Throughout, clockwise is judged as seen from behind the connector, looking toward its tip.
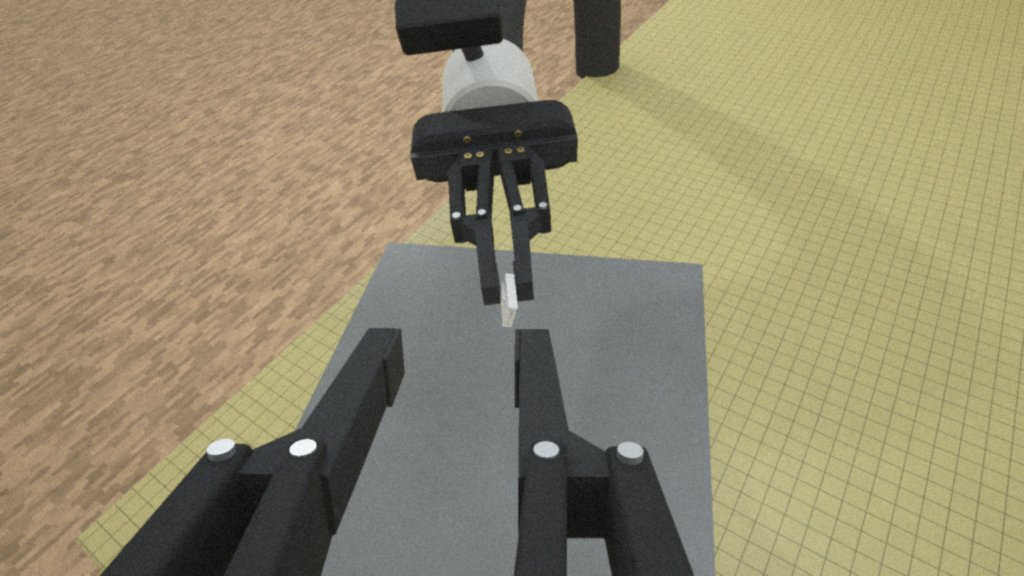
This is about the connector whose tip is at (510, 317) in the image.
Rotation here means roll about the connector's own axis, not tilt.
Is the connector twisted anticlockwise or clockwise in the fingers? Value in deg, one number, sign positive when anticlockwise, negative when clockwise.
17
